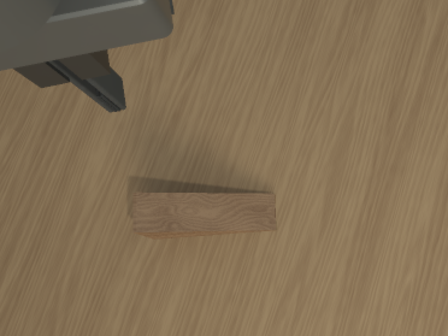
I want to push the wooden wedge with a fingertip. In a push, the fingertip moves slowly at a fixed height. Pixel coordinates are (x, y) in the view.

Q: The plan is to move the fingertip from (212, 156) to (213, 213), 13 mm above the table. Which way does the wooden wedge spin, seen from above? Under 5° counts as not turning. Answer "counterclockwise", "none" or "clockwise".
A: clockwise
